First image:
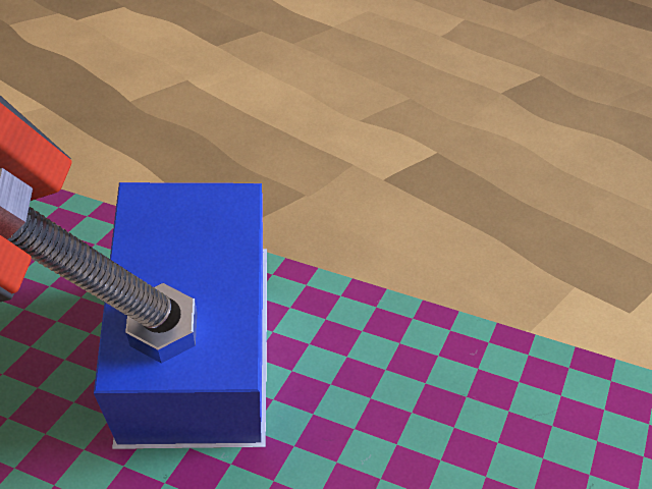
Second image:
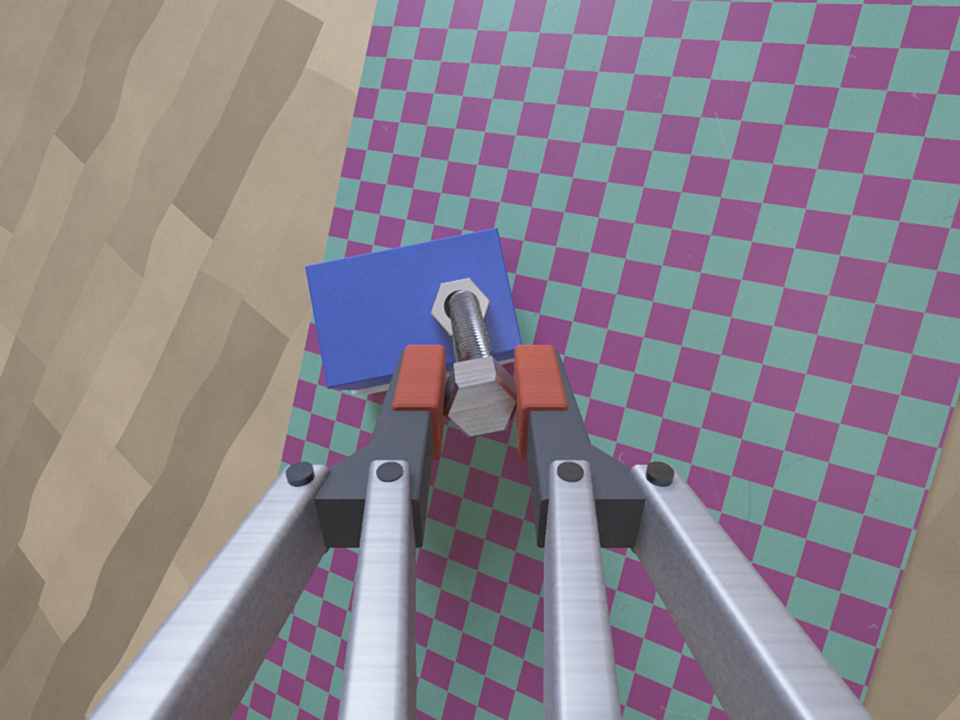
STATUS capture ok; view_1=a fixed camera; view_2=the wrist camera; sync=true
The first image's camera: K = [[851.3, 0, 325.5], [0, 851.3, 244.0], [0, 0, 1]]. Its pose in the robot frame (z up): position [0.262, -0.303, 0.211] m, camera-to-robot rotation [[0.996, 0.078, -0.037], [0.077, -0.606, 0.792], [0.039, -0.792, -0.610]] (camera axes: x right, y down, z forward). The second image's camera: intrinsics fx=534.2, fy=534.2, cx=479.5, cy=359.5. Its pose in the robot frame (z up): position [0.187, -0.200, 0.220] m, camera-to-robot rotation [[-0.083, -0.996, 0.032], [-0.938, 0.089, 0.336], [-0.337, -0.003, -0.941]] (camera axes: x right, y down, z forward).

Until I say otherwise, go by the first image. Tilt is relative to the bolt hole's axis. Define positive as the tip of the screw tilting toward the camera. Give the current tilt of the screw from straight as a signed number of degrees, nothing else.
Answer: 11
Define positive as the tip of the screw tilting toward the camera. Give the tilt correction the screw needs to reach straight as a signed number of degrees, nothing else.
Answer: -11
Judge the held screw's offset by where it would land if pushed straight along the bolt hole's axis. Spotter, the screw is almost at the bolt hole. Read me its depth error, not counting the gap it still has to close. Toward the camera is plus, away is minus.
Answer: +1.4 mm
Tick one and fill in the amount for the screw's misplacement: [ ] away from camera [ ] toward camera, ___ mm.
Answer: Toward camera, 1.4 mm
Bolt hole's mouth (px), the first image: (160, 314)
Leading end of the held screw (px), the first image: (157, 311)
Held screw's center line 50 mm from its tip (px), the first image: (11, 220)
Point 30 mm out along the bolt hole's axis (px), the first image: (146, 256)
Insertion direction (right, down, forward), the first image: [-0.05, 0.53, 0.84]
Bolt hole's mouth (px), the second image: (460, 306)
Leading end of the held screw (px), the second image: (464, 303)
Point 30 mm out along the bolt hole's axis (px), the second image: (456, 287)
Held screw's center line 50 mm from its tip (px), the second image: (477, 382)
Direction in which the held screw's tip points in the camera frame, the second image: [-0.09, -0.48, 0.87]
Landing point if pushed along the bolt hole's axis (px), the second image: (464, 306)
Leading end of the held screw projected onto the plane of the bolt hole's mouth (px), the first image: (159, 319)
